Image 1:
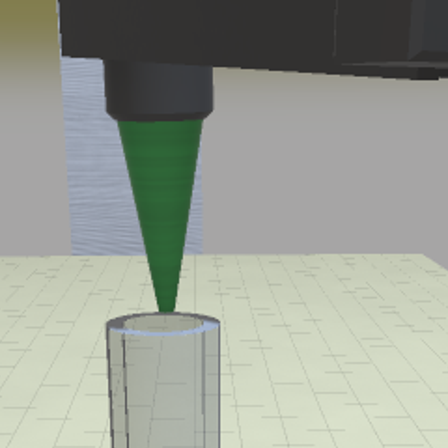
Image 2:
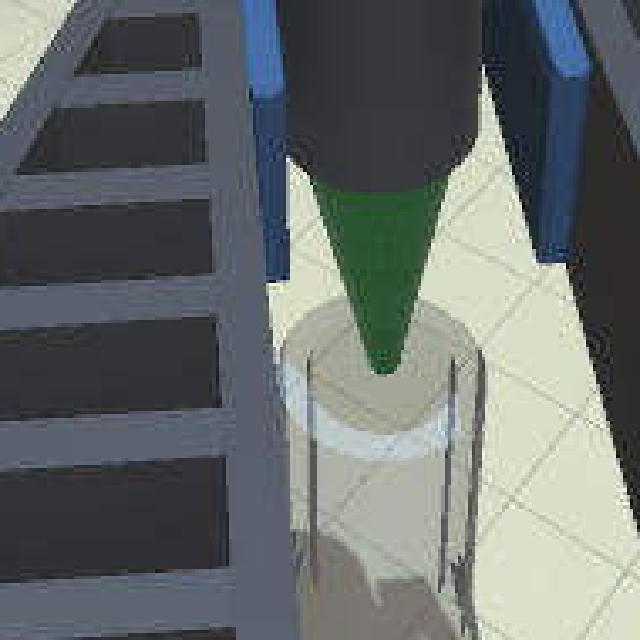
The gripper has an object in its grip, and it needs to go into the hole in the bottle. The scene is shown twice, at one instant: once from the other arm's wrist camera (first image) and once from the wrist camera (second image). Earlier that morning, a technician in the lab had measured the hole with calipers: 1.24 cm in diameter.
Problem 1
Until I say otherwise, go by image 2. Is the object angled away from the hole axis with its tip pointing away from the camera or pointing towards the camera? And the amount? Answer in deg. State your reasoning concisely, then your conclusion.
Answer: If it were straight, the object would be seen about 40° from end-on
It's seen about 38° from end-on
Its rear end leans 40 - 38 = 2° towards the camera, so its tip points away from the camera
=> away, 2°
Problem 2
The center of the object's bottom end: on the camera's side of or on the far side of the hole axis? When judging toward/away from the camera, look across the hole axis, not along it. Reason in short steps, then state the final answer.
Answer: Image 2: tip at (384, 363), hole at (381, 371)
Image 1: tip at (166, 311), hole at (162, 323)
Let g be the gap along the axis, d the offset away from image 2's camera, and s the offset to the right in image 2
s ≈ 0.2 mm
In image 2 it looks 0.6 mm out along the axis: 0.63 g + 0.77 d = 0.6
In image 1 it looks 1.8 mm out along the axis: 0.98 g + 0.17 d + 0.11 s = 1.8
Solving: g = 2.0 mm, d = -0.8 mm
=> camera's side
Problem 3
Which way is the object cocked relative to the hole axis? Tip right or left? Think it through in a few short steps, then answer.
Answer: Tip at (384, 363)
30 mm back along its center line: (376, 92)
If it were straight, that would be at (390, 85)
The difference has a component of 13.4 px left
At about 14.05 px/mm, that's 13.4 / 14.05 = 1.0 mm
Its rear end leans asin(1.0 / 30) = 2° that way, so its tip points right
=> right
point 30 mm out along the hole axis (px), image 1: (157, 105)
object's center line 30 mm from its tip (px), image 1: (159, 90)
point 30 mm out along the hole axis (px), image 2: (386, 98)
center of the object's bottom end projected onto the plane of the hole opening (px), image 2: (383, 378)
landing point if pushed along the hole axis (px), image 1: (166, 323)
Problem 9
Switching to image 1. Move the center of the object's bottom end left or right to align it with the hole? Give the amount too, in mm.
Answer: left, 0.6 mm
